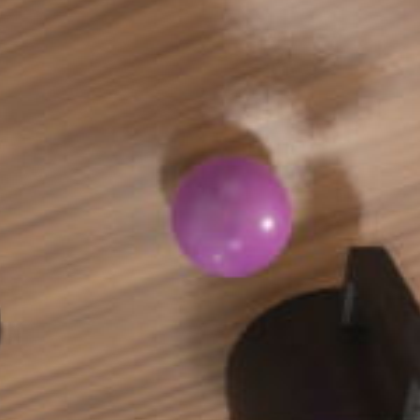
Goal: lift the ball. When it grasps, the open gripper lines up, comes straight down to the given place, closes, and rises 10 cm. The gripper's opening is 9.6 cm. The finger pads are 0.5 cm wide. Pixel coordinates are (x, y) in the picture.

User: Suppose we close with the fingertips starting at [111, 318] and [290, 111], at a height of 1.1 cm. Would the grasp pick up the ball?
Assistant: Yes
